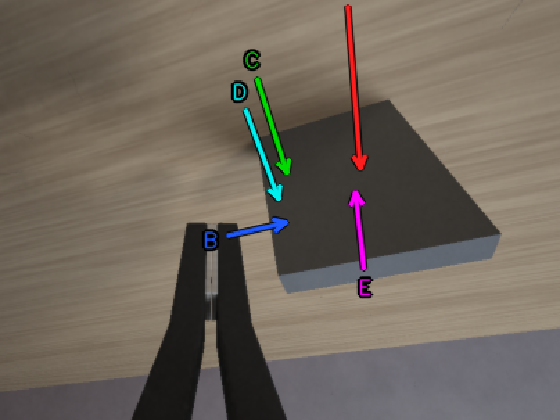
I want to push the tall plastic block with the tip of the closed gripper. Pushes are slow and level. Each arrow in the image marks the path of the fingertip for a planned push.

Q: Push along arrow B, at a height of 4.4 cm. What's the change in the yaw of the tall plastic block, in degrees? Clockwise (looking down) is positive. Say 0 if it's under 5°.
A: 0
